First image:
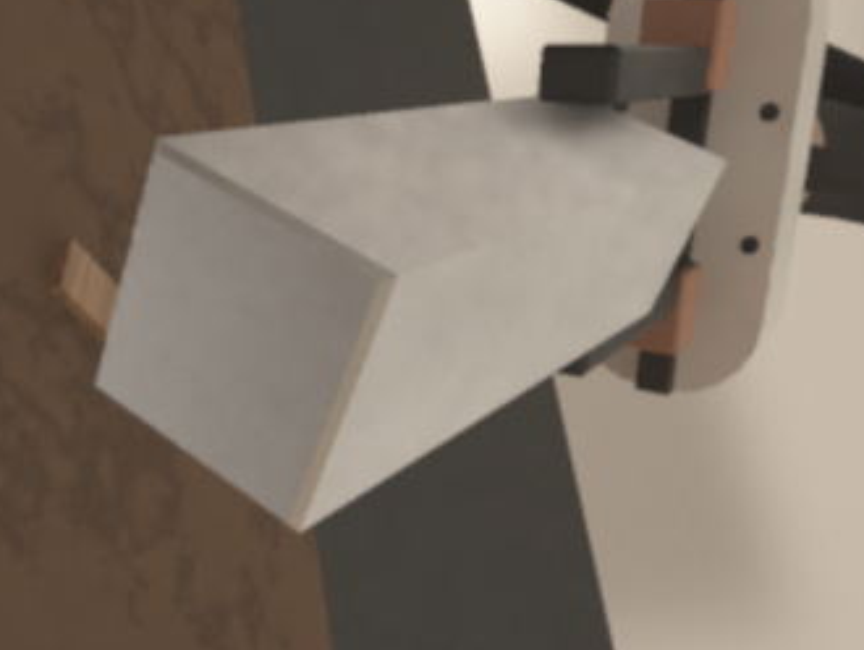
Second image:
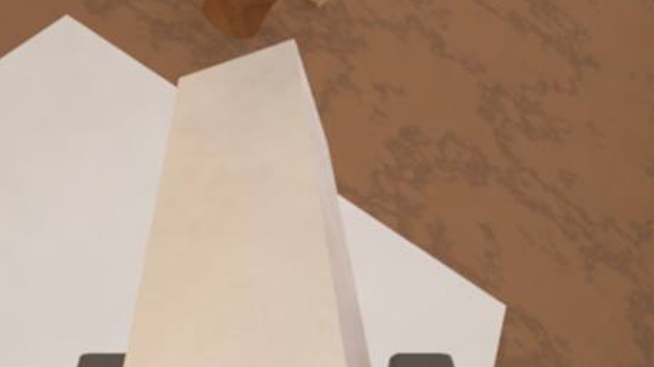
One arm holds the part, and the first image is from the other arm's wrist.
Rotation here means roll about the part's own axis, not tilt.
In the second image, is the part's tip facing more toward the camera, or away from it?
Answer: away

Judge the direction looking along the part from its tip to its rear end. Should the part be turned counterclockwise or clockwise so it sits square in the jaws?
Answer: counterclockwise

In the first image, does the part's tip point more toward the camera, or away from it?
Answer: toward
